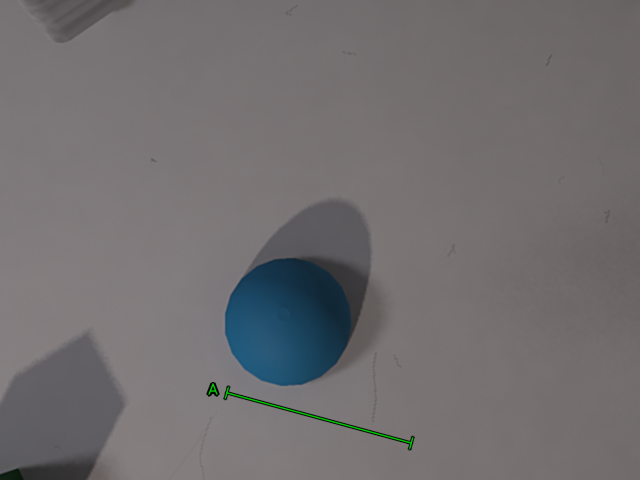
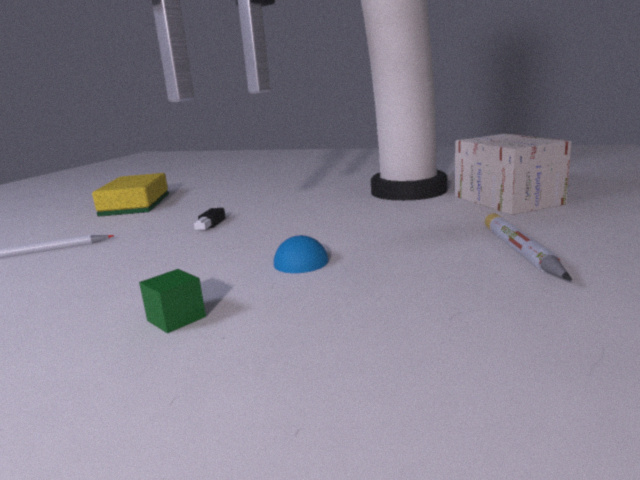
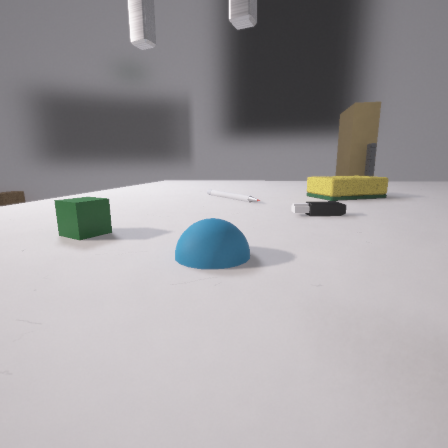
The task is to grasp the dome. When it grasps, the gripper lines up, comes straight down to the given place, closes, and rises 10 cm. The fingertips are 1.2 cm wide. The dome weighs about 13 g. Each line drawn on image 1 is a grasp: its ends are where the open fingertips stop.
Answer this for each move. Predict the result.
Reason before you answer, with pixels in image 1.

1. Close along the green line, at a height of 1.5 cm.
Open fingertips: (226, 392) and (411, 443)
Way in: clear.
Between the pads: nothing. They close 0.5 cm to the side of it.
Answer: The fingers miss it, and close on air.
